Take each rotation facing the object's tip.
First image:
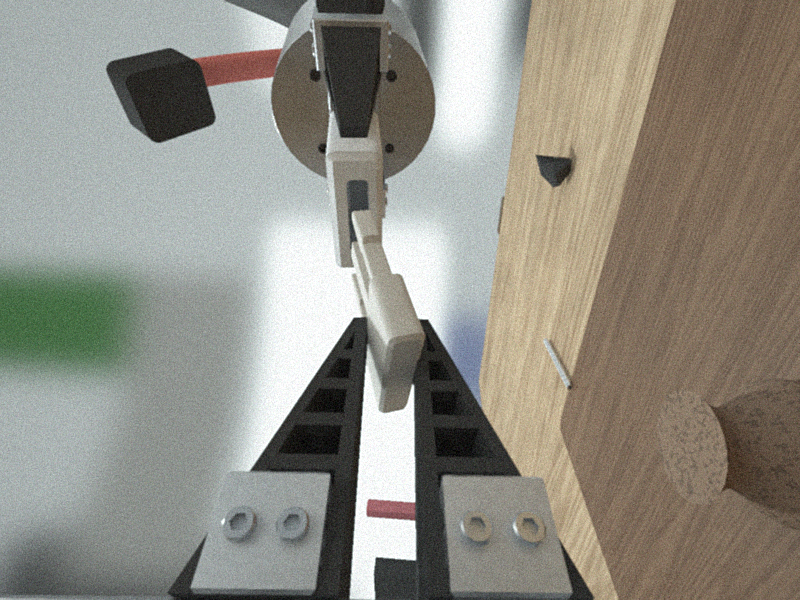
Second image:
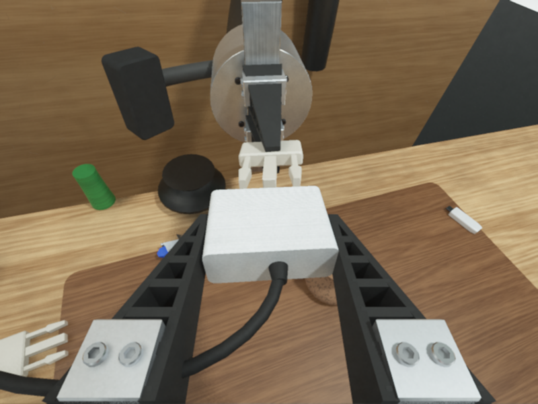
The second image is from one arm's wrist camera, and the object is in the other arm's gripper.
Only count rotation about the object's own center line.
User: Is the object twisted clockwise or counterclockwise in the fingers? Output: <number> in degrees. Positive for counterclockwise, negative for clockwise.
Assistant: 4.2

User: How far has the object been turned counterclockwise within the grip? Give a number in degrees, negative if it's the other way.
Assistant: 4.2
